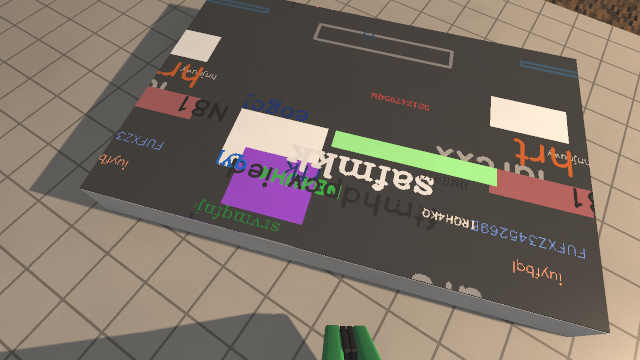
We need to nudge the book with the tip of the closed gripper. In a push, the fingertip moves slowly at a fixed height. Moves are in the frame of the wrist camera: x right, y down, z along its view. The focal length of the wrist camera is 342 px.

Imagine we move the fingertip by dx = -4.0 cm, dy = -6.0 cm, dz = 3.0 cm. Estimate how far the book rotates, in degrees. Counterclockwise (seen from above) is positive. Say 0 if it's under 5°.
-22
